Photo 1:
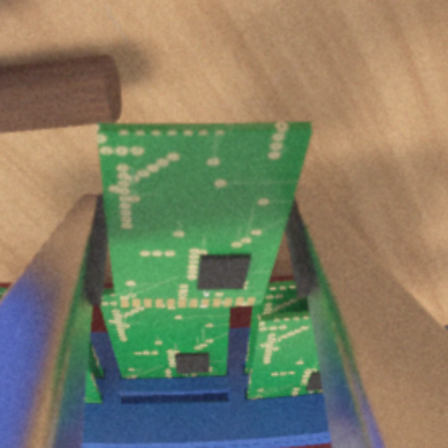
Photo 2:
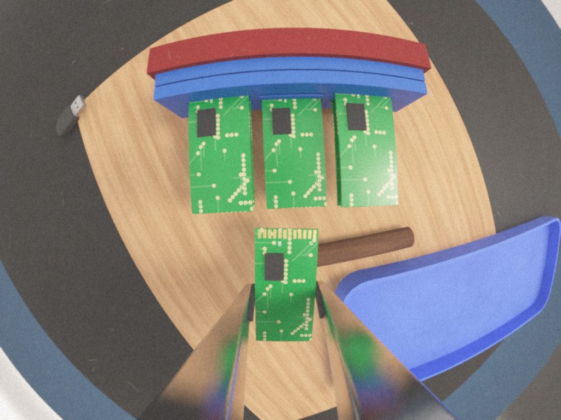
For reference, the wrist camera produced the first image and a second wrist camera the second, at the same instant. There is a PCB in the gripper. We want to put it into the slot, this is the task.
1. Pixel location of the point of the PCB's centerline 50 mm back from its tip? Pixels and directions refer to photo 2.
x=283, y=335
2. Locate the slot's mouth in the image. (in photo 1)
x=174, y=397
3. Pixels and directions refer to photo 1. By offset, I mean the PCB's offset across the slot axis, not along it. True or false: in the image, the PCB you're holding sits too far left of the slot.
False
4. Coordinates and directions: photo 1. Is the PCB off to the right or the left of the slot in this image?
The right
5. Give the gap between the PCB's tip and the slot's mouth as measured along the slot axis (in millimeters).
54.4 mm
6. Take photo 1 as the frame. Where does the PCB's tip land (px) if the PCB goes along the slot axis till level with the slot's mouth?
x=194, y=396
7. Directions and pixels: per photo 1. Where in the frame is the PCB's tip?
x=188, y=303
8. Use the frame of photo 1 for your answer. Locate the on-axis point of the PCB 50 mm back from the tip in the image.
x=204, y=141
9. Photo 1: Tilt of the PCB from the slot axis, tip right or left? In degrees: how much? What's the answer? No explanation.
left, 3.3°
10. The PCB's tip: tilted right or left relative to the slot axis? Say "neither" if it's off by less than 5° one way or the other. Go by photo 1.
neither
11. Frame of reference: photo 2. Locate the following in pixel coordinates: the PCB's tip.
x=286, y=228
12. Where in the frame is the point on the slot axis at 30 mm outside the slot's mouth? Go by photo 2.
x=296, y=166
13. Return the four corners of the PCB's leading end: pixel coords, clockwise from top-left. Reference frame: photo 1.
x=116, y=299, x=259, y=297, x=260, y=305, x=116, y=307
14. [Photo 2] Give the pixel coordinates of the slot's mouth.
x=292, y=94
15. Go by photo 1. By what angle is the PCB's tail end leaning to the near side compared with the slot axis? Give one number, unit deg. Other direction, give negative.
3.0
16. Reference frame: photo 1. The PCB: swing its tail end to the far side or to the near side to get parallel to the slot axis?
far side
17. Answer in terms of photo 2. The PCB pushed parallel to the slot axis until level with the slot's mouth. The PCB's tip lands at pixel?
x=280, y=95
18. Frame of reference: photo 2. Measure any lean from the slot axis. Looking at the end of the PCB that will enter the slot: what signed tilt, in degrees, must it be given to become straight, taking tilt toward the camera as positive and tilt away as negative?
3.0°
